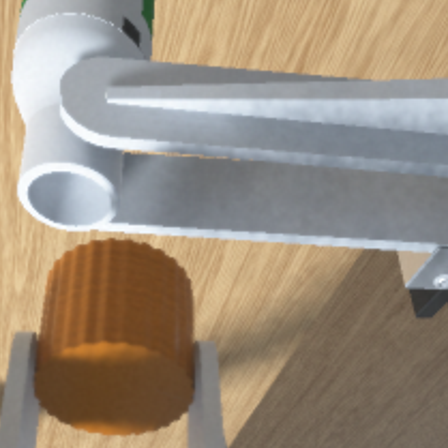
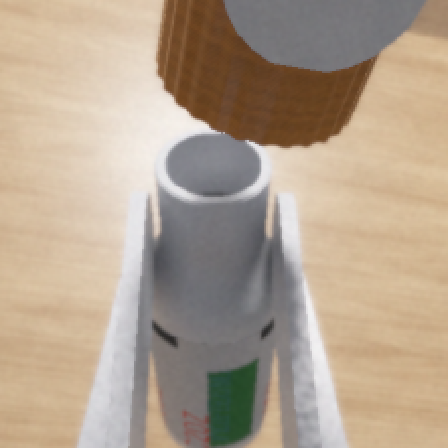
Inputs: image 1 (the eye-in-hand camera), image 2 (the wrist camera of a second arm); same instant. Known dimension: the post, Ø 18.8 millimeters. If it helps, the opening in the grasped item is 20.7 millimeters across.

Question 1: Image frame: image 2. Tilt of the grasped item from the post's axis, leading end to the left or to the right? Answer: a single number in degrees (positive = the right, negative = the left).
-11
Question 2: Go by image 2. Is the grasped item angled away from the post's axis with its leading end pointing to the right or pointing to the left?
Left
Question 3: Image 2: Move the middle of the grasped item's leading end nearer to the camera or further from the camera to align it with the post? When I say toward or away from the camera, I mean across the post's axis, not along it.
Further
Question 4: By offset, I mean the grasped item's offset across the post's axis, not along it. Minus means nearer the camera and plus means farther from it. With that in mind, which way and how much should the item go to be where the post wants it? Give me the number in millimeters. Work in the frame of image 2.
+10.1 mm
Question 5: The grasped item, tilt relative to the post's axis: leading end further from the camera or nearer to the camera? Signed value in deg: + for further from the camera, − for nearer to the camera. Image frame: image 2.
-1
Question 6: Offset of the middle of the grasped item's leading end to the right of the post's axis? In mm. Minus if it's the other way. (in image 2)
+5.8
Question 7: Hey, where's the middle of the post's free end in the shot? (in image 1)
x=69, y=200
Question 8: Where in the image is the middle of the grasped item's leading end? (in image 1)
x=120, y=293
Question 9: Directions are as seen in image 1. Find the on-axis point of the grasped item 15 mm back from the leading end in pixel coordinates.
x=116, y=363
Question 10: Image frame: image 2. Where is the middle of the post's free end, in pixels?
x=213, y=163
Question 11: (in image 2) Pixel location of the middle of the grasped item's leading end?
x=257, y=81
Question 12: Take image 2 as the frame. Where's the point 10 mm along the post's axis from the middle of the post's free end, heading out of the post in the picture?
x=213, y=110
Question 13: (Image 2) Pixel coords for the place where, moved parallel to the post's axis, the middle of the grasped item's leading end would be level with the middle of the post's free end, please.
x=250, y=210
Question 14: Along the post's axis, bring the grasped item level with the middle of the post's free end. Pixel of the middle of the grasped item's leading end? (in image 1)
x=127, y=189
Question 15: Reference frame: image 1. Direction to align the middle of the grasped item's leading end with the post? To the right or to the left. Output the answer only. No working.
Left
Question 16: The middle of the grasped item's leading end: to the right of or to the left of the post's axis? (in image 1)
Right
